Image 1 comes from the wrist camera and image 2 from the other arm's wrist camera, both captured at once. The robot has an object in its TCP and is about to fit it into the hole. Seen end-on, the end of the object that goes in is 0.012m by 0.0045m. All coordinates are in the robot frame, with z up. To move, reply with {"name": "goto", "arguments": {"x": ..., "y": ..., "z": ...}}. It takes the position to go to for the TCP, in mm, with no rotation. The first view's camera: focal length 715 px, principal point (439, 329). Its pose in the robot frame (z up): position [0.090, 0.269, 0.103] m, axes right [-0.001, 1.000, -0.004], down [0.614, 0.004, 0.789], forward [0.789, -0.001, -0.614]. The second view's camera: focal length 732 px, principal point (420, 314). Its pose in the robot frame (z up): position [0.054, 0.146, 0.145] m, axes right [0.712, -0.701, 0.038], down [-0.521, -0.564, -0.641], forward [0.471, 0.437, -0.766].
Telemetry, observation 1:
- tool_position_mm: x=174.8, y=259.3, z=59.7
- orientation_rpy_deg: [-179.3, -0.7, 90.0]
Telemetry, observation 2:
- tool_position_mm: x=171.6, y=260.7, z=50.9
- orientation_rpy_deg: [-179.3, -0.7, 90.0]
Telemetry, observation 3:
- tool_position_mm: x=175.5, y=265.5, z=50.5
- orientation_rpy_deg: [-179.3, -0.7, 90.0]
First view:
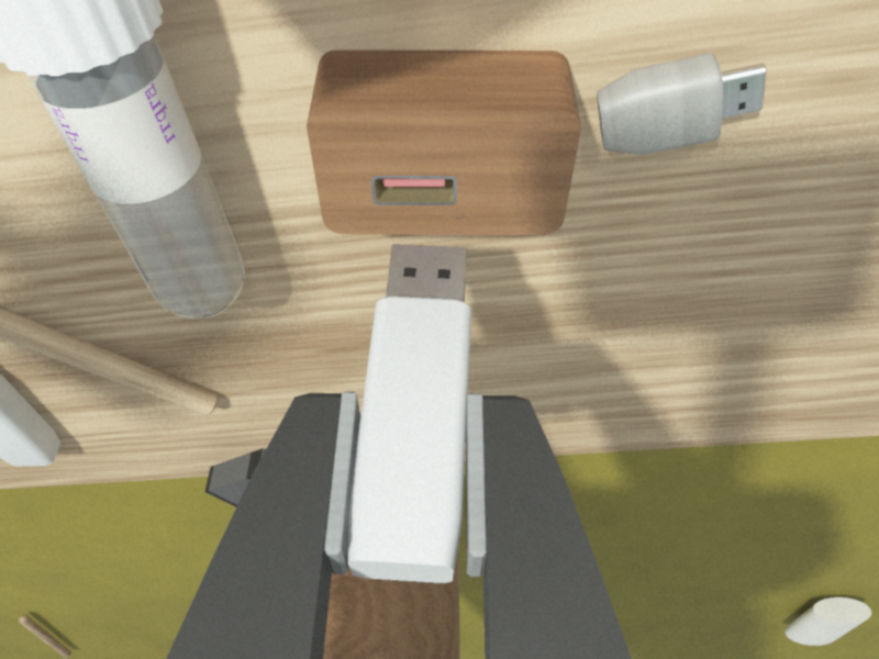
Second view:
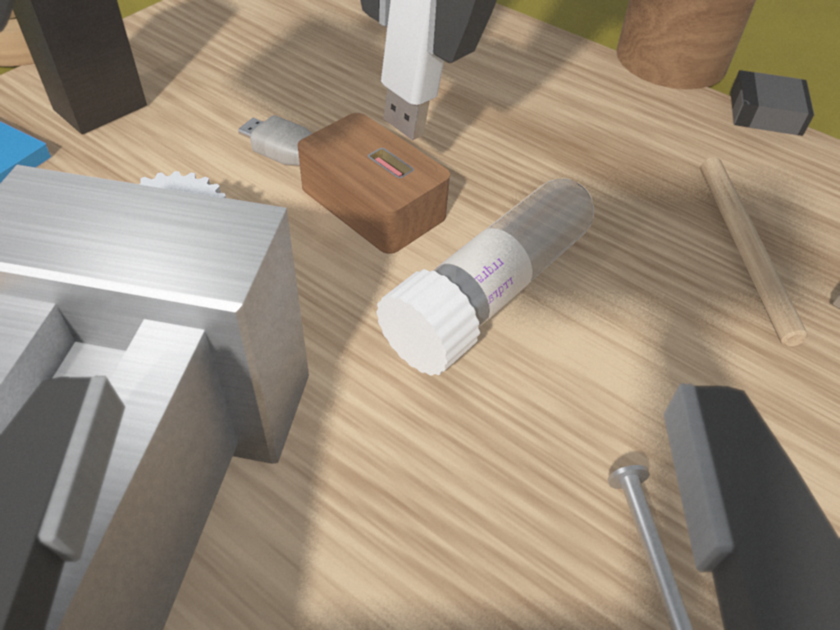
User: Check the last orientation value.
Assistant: [-179.3, -0.7, 90.0]
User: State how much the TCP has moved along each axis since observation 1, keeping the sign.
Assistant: x=0.7, y=6.2, z=-9.2
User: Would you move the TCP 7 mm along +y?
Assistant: {"name": "goto", "arguments": {"x": 175.5, "y": 272.5, "z": 50.5}}
